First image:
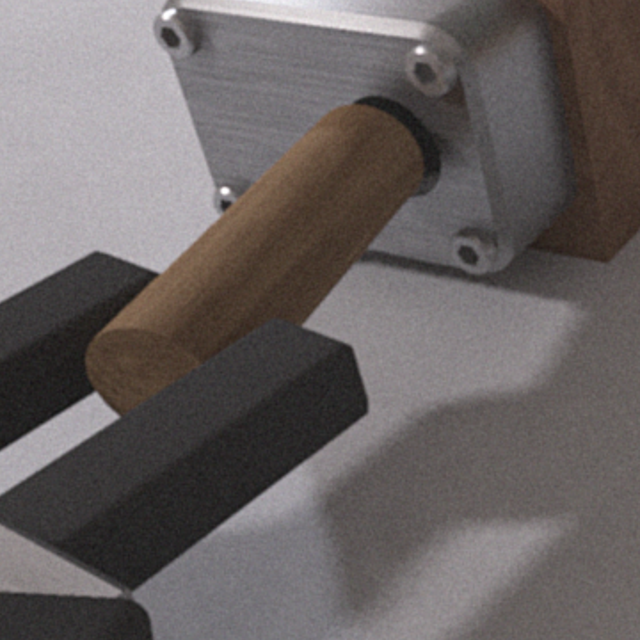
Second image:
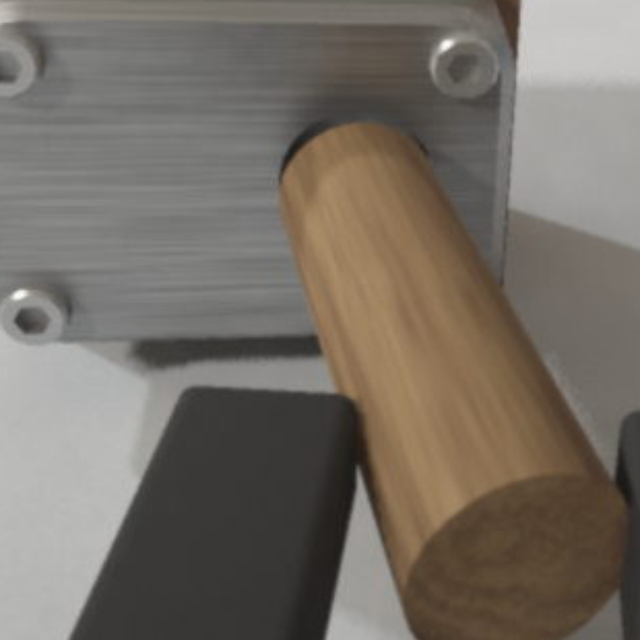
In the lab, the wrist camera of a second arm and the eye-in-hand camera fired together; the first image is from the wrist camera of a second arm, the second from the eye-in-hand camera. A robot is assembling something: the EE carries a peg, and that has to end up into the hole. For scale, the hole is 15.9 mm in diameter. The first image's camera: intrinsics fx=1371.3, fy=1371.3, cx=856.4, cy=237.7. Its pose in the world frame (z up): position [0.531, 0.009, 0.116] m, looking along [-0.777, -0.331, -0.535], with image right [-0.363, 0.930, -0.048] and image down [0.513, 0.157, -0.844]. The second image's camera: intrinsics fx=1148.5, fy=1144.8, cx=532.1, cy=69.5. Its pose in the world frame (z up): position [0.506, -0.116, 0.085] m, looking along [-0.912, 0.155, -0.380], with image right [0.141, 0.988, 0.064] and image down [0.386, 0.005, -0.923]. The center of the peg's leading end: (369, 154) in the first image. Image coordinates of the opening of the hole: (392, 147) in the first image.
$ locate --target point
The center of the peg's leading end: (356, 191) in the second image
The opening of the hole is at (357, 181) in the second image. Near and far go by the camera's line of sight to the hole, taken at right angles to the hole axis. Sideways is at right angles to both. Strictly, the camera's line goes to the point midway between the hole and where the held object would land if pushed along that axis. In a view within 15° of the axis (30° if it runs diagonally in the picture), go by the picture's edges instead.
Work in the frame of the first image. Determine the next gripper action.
Swing the peg's back end 7 degrees toward the top of the picture and 9 degrees further from the camera, pivoting on its leading end. Shift the peg 1 mm toward the bottom of the picture and 1 mm further from the camera. Then guide it straight in.
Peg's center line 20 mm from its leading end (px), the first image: (295, 233)
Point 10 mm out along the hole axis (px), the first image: (345, 181)
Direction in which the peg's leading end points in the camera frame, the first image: [0.16, -0.54, 0.82]
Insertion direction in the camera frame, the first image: [0.36, -0.51, 0.78]
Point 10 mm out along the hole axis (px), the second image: (357, 230)
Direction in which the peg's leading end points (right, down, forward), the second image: [-0.34, -0.39, 0.86]
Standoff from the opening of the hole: 4 mm
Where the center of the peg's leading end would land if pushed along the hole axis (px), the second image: (356, 171)
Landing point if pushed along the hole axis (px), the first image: (390, 139)

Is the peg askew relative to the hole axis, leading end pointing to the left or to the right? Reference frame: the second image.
Left
